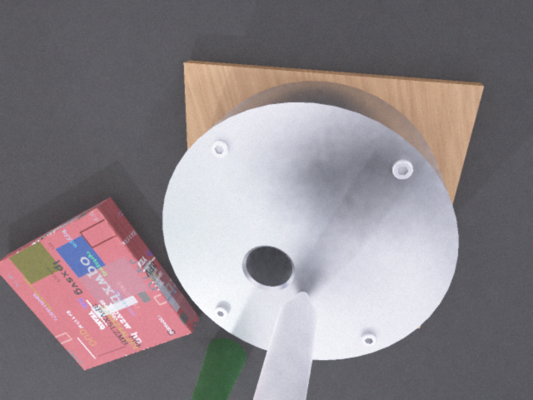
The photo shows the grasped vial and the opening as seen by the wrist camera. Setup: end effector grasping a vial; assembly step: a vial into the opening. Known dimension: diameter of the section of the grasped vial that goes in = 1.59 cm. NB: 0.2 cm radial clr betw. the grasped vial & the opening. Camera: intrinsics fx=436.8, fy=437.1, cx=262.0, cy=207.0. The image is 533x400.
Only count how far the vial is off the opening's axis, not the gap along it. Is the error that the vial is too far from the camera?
Yes
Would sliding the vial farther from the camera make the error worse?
Yes
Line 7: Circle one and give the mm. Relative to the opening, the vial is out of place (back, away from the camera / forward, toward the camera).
Back, away from the camera, 8 mm
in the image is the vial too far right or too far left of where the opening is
too far right
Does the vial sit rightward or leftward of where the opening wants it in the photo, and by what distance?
Rightward, 17 mm
